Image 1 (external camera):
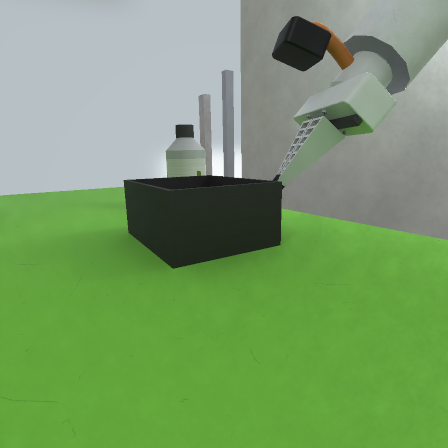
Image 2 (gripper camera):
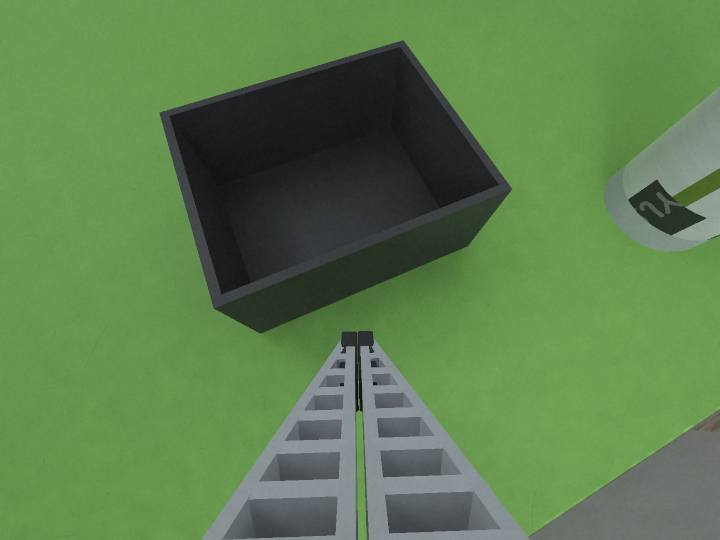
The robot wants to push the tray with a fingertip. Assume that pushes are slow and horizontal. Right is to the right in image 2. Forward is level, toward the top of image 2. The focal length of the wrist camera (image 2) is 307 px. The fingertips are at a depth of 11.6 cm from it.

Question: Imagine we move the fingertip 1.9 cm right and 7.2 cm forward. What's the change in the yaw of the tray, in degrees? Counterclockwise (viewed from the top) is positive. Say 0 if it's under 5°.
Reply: 22

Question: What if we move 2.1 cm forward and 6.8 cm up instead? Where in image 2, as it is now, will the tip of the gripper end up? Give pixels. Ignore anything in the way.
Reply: [356, 187]

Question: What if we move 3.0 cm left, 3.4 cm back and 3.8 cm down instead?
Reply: [292, 430]

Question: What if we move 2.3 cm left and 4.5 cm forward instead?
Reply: [304, 235]

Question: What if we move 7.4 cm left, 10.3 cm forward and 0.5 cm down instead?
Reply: [213, 139]
